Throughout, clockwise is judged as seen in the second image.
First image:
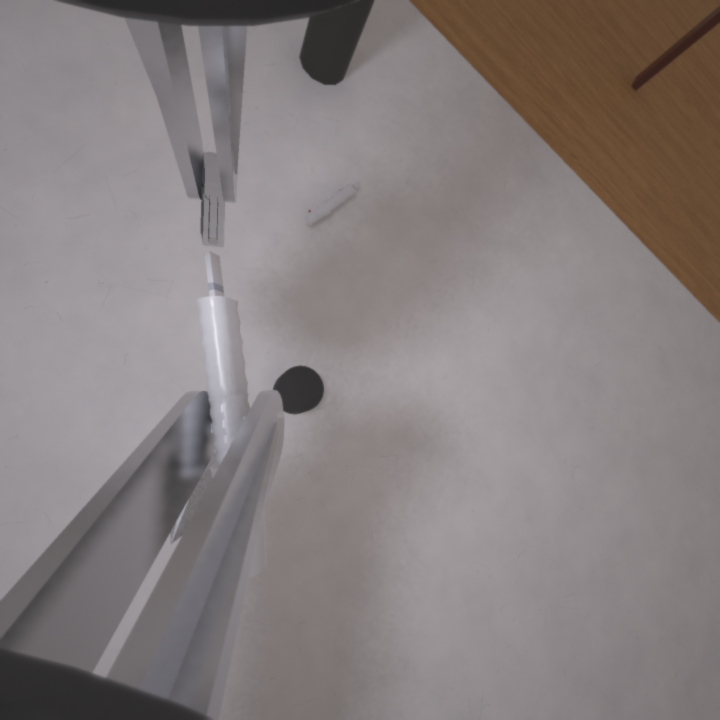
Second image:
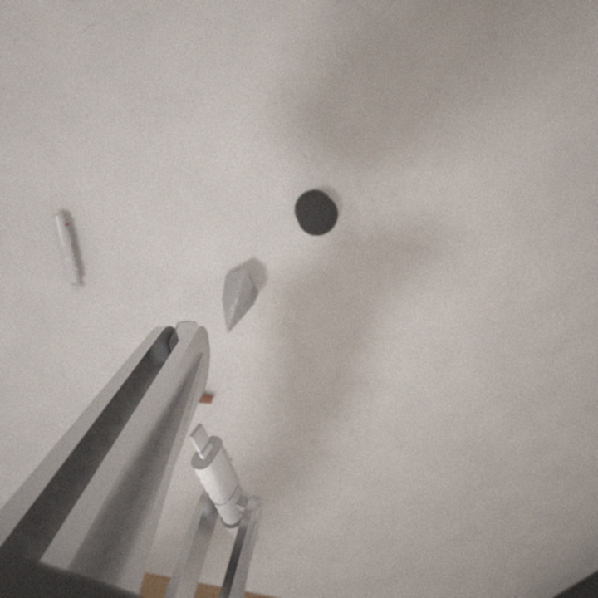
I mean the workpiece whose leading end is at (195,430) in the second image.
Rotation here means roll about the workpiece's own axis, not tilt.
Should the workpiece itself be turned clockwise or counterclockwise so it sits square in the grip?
Counterclockwise
